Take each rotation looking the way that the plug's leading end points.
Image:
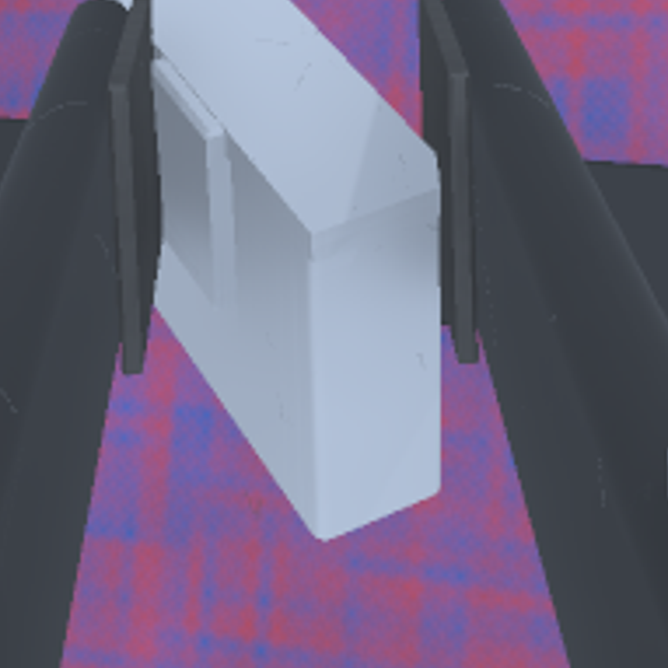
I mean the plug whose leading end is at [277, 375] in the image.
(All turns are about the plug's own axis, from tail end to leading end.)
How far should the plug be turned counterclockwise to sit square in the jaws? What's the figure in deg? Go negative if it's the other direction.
-26
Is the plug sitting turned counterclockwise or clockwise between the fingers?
Counterclockwise
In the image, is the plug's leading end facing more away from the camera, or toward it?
Away
